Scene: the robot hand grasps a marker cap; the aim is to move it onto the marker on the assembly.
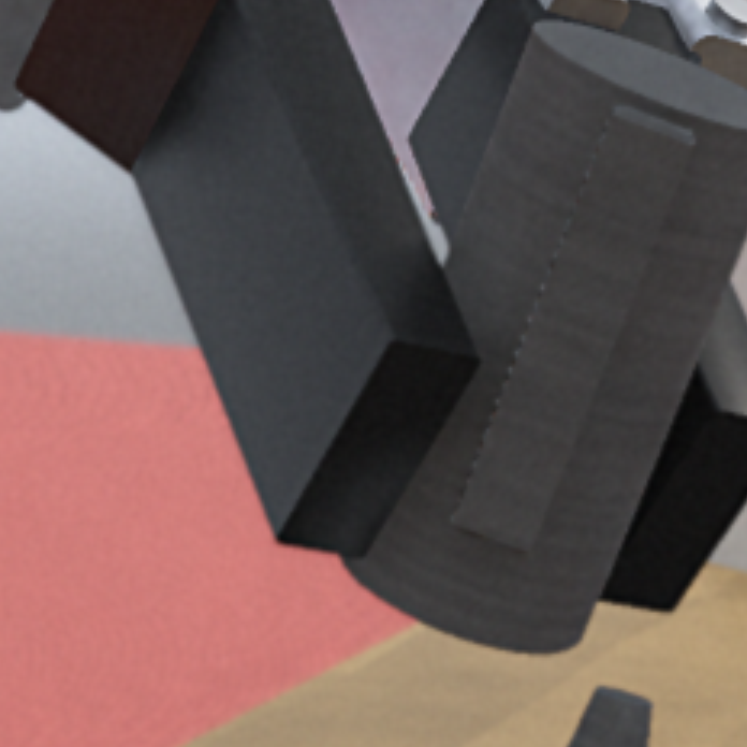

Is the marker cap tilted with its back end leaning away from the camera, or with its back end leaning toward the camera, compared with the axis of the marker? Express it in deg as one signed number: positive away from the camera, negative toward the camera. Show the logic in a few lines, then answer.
If it were straight, the marker cap would be seen about 80° from end-on
It's seen about 71° from end-on
Its back end leans 80 - 71 = 9° toward the camera, so its leading end points away from the camera
=> -9

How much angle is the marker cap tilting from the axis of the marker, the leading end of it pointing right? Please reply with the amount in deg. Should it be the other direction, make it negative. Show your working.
Leading end at [458, 592]
30 mm back along its center line: [606, 220]
If it were straight, that would be at [568, 197]
The difference has a component of 44.2 px right
At about 14.0 px/mm, that's 44.2 / 14.0 = 3.2 mm
Its back end leans asin(3.2 / 30) = 6° that way, so its leading end points left
=> -6

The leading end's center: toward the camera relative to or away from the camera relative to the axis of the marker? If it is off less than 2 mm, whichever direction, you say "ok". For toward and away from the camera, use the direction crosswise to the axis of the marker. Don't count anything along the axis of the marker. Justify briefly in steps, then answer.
Leading end at [458, 592], marker at [624, 696]
Gap along the axis ≈ 3.0 mm
Pushed straight on, it lands at [447, 631]
Its miss has a component of 14.7 px away from the camera
Scale that way ≈ 2.53 px/mm
Offset = 14.7 / 2.53 = 5.8 mm
=> away
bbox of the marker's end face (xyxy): [595, 686, 652, 705]
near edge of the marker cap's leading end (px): [441, 633]
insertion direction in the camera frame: [-0.27, 0.95, 0.17]
